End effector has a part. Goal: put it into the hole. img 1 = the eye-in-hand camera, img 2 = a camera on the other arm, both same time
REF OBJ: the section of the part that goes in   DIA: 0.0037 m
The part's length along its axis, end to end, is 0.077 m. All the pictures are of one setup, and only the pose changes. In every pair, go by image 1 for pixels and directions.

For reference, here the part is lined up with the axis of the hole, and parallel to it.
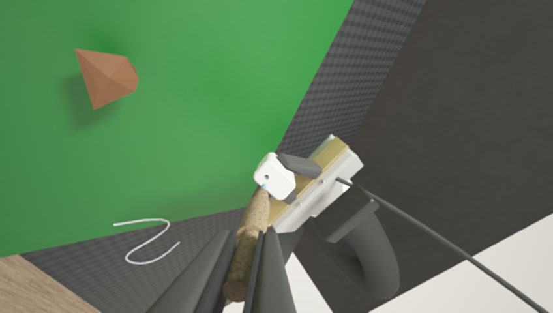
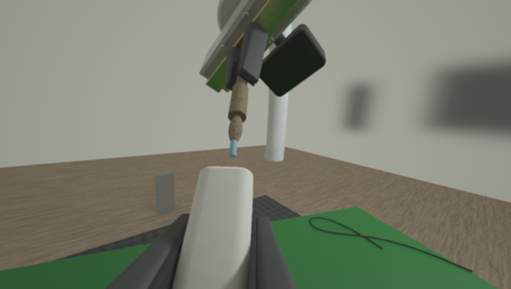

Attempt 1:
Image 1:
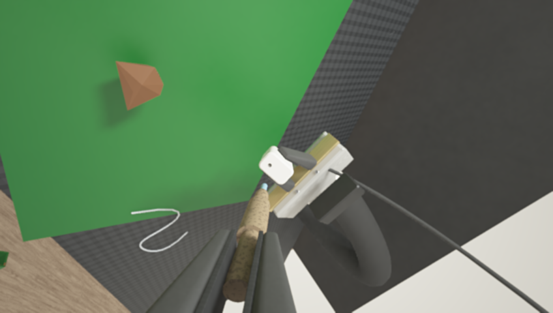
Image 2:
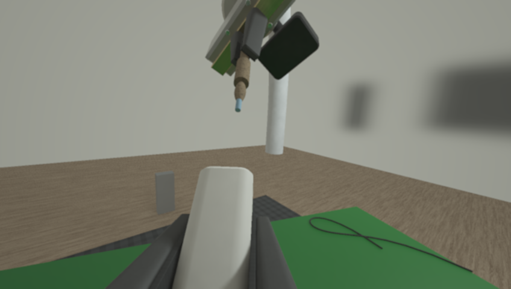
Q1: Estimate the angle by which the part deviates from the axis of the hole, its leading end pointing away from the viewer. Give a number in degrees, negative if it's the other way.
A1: 0
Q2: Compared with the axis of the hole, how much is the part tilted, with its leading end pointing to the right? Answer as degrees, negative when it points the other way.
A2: 0
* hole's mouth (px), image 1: [269, 165]

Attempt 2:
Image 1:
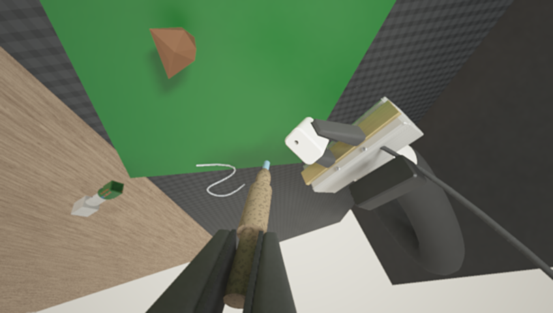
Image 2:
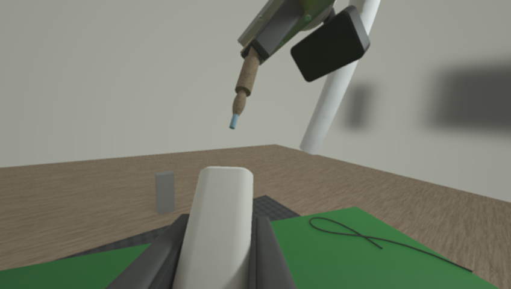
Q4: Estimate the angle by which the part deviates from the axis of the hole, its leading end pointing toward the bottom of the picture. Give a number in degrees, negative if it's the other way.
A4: -1
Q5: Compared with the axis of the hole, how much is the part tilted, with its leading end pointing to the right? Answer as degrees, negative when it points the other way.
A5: -18
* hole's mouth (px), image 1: [296, 142]

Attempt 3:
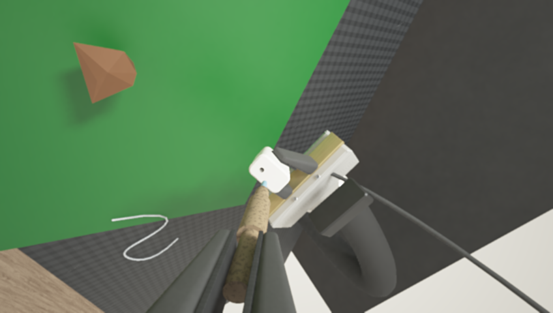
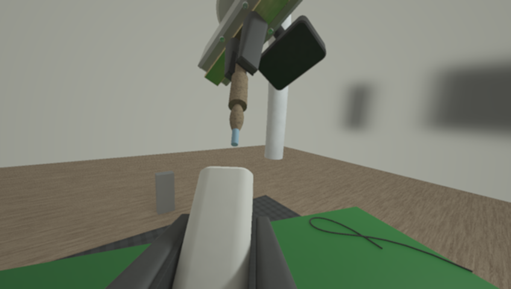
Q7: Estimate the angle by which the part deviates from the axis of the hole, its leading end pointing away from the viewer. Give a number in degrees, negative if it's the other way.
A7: -2
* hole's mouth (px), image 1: [261, 170]
